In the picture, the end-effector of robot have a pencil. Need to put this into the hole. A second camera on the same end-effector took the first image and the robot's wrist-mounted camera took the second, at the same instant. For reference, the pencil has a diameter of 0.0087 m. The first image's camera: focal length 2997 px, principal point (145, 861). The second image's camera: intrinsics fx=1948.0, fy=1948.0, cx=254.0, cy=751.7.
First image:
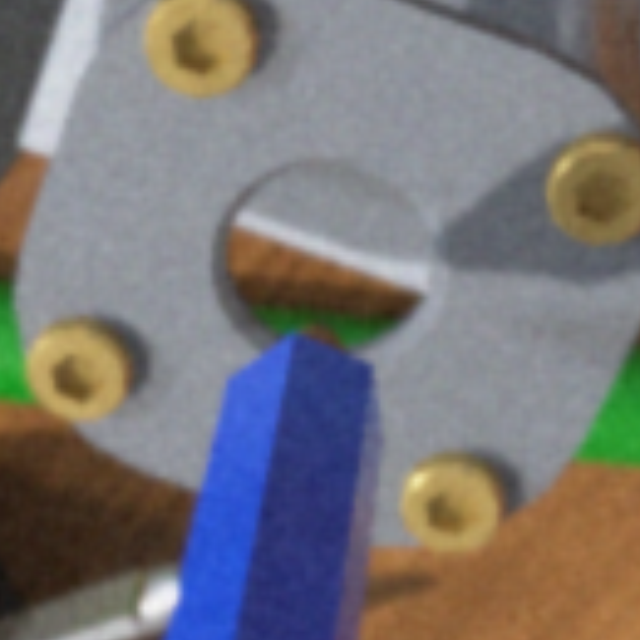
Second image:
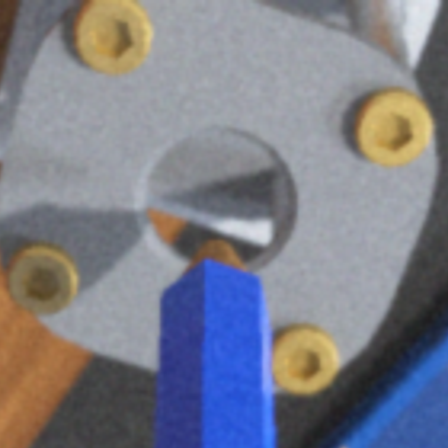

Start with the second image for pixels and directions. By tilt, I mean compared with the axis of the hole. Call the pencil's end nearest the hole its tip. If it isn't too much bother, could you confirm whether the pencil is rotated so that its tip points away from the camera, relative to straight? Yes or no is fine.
No
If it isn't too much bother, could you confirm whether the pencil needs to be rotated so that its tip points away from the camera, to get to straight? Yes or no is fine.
Yes
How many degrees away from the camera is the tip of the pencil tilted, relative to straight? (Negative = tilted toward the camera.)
-6°
